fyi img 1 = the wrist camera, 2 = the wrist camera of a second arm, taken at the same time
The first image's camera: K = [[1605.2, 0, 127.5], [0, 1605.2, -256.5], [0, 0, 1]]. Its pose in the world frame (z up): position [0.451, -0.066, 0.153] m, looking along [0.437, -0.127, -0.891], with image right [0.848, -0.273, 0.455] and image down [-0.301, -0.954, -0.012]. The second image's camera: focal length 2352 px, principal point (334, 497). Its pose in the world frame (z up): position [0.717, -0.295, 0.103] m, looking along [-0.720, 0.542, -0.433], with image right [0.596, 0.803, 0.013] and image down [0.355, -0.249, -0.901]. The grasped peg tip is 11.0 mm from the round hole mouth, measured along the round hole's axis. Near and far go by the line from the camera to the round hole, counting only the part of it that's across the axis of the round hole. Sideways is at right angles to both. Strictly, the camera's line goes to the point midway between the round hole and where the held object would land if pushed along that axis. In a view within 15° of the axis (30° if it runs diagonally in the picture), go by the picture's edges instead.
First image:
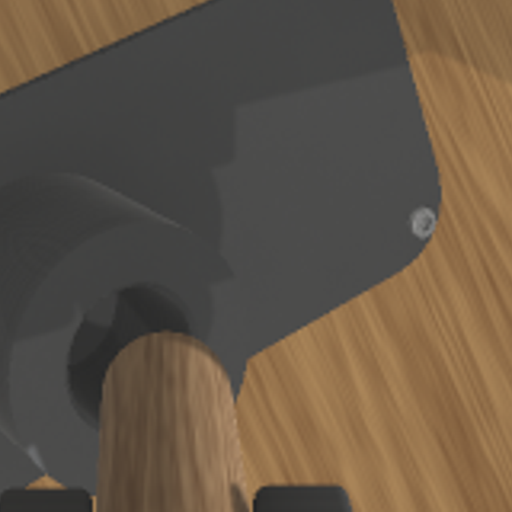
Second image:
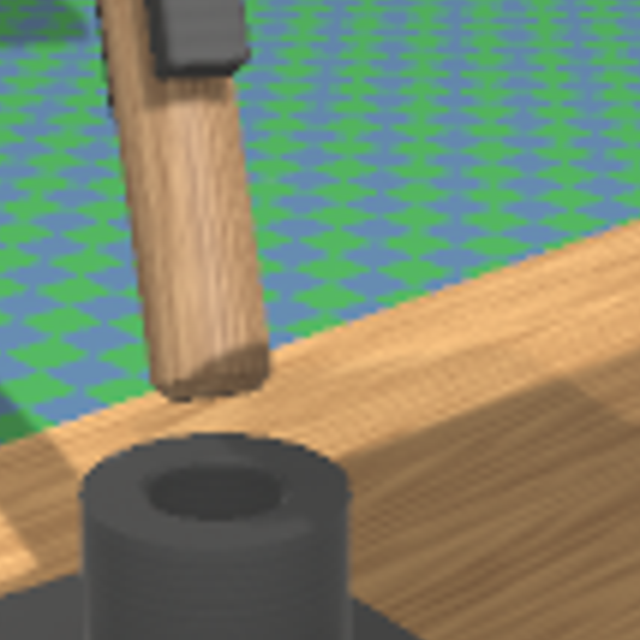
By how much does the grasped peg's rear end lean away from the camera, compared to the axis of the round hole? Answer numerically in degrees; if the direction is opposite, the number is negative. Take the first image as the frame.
-22
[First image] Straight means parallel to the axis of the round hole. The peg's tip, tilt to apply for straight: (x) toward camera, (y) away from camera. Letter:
x
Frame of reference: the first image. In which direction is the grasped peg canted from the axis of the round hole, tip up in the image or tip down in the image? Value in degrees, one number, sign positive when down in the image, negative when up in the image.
-17
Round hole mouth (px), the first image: (133, 358)
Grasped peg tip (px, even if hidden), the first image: (166, 389)
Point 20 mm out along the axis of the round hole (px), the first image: (220, 421)
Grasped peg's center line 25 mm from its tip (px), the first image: (171, 491)
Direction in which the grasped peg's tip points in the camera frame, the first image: [0.01, 0.02, 1.00]
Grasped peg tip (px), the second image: (214, 396)
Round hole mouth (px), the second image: (215, 487)
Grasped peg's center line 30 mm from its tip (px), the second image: (180, 140)
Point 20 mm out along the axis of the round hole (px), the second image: (214, 328)
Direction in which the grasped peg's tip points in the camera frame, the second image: [0.13, 0.99, -0.01]
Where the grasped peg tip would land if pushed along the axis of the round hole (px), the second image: (215, 481)
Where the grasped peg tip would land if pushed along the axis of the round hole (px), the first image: (121, 357)
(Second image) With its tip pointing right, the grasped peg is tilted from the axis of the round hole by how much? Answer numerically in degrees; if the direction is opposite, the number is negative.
7
